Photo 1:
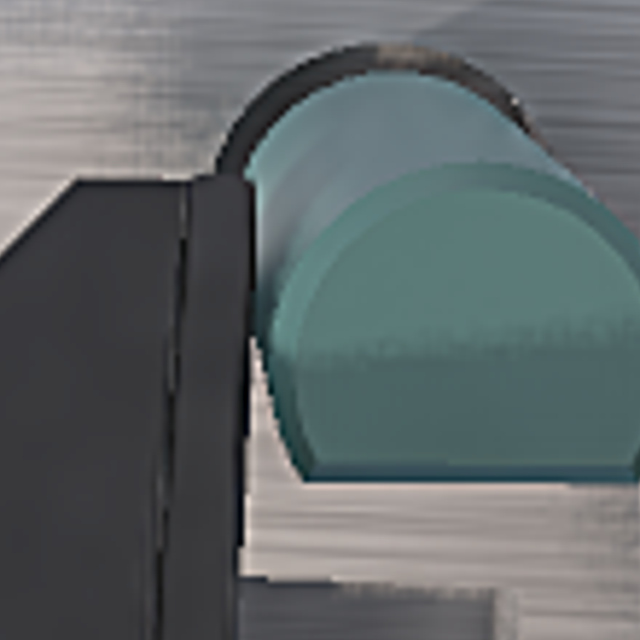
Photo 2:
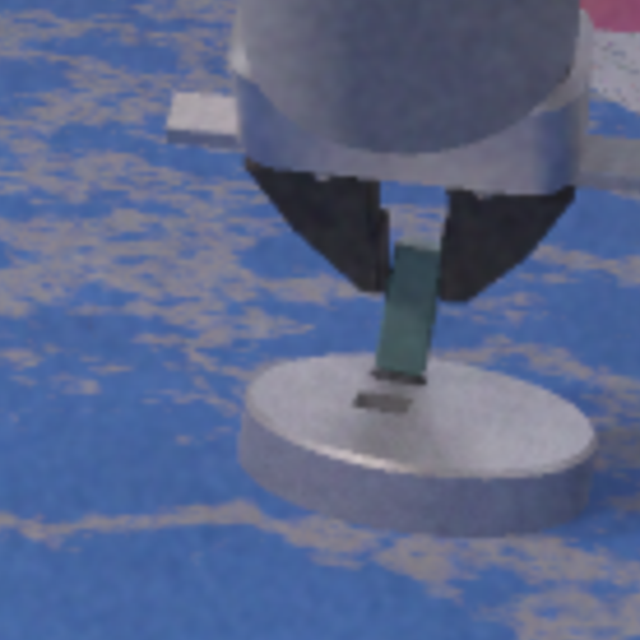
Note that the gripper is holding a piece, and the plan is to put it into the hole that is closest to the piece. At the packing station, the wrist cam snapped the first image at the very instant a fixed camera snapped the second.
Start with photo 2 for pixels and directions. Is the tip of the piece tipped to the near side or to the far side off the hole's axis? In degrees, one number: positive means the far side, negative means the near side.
0

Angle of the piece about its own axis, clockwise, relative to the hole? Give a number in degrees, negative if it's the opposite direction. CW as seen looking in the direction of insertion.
-2

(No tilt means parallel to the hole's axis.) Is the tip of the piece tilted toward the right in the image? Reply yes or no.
no

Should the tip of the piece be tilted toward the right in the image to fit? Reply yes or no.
yes
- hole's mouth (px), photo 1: [384, 221]
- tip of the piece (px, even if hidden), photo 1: [391, 229]
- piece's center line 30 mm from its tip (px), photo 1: [477, 370]
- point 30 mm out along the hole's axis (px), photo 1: [426, 357]
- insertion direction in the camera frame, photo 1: [-0.03, -0.12, 0.99]
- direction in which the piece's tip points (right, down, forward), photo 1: [-0.07, -0.12, 0.99]
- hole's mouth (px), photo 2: [397, 377]
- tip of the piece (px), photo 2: [399, 369]
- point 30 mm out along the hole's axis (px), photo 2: [414, 253]
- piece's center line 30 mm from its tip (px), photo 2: [421, 245]
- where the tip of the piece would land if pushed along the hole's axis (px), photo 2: [398, 377]
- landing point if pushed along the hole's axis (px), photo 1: [389, 222]
